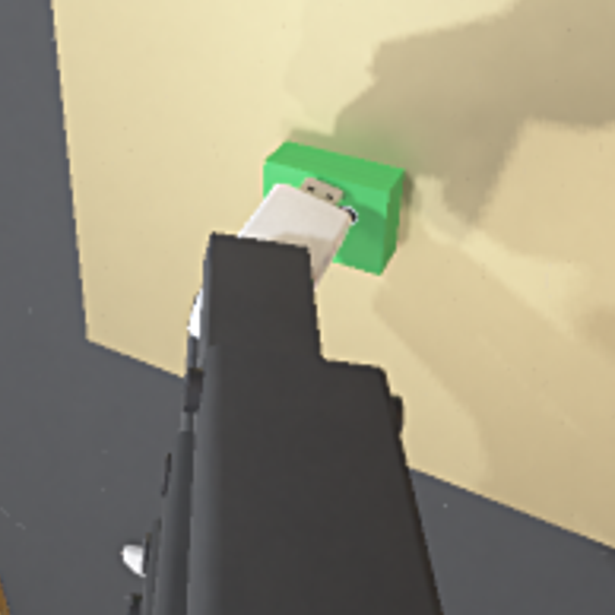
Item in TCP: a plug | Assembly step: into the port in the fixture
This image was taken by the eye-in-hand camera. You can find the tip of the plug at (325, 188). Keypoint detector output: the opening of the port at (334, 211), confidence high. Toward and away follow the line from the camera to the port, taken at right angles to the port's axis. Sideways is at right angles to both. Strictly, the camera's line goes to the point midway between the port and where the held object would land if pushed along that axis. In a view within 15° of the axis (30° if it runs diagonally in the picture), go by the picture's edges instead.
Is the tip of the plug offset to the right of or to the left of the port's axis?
left
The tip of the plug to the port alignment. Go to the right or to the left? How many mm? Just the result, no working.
4.1 mm right
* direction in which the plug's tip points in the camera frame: [0.43, -0.48, 0.77]
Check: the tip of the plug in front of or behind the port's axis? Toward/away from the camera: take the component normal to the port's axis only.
in front
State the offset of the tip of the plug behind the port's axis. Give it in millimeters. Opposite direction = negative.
-4.4
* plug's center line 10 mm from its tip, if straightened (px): (303, 214)
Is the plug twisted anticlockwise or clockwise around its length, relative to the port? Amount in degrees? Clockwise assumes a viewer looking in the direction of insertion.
13° clockwise
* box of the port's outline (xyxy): [313, 200, 355, 222]
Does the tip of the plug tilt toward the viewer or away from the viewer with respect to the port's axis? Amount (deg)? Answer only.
4° toward
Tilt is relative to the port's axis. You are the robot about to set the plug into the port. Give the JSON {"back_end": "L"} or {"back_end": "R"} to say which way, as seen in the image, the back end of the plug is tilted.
{"back_end": "R"}
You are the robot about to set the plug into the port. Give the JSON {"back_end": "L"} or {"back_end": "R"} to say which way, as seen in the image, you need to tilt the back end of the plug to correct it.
{"back_end": "L"}
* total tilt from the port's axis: 6°
